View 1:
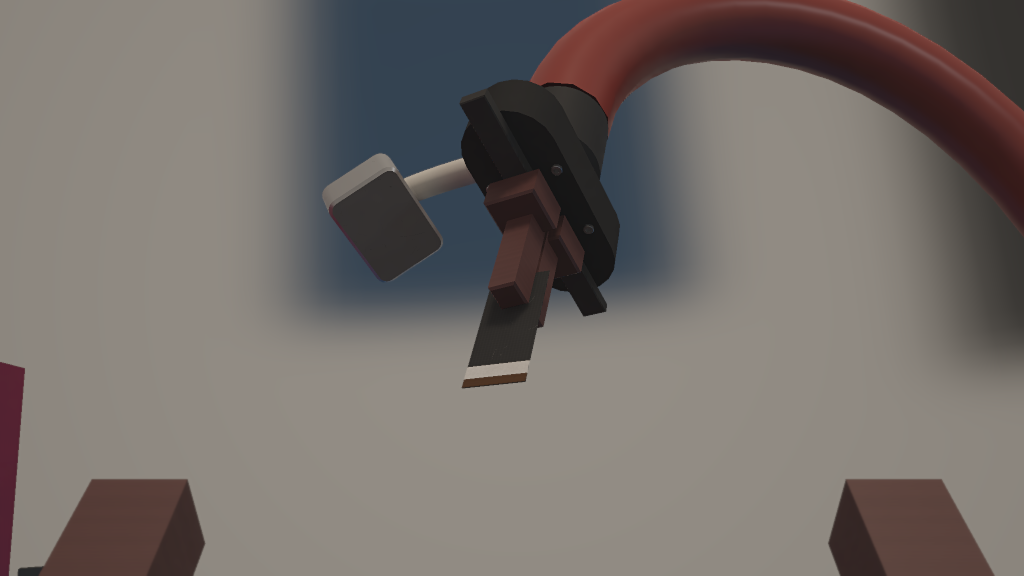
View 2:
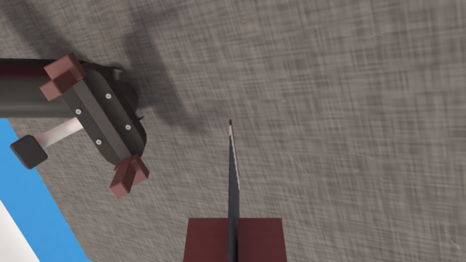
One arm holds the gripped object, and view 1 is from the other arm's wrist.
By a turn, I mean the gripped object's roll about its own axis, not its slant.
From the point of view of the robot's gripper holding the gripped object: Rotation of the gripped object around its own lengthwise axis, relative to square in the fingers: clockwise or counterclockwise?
counterclockwise
